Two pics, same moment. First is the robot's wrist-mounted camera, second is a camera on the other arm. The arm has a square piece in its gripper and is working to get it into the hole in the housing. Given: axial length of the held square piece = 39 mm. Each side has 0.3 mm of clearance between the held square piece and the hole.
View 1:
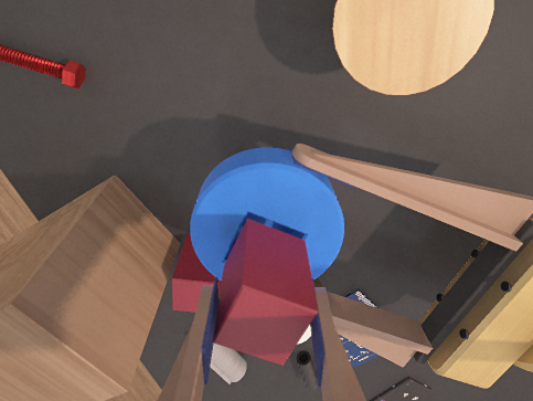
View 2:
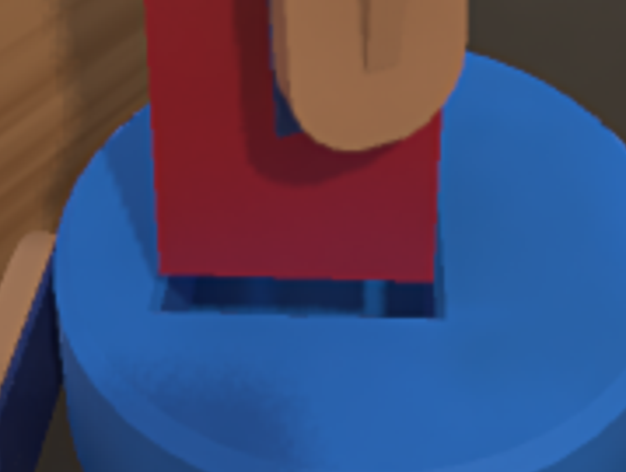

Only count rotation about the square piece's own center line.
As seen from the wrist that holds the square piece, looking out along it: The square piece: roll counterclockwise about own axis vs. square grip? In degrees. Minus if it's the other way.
-24
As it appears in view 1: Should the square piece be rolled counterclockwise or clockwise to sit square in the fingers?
counterclockwise
